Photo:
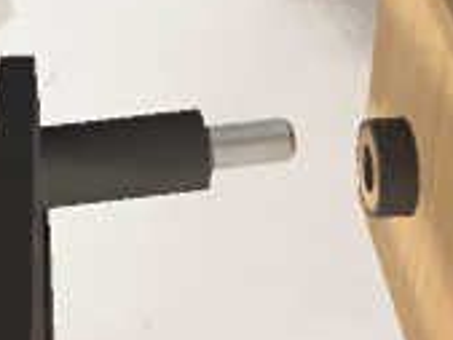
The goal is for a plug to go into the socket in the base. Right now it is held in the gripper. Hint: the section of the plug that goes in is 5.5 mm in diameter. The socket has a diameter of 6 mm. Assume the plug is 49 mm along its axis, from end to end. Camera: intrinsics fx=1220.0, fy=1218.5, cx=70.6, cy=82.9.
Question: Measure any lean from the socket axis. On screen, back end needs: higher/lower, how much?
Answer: Higher, 3°

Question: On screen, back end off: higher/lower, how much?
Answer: Lower, 3°

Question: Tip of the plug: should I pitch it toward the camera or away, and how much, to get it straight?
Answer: Toward, 4°

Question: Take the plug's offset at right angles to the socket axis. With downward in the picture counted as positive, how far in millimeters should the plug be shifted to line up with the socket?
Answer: +4.1 mm

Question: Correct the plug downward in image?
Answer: Yes
